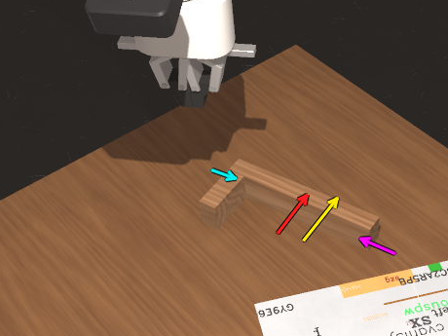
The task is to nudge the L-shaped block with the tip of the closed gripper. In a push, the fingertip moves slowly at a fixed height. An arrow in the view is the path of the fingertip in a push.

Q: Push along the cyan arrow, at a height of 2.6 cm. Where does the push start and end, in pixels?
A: From [212, 170] to [235, 178]

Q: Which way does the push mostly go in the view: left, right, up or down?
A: right

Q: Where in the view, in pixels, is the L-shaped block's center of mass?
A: [282, 202]

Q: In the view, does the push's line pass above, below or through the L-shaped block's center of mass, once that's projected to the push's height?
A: Through it

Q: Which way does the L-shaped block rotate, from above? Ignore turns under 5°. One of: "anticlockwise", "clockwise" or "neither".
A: neither
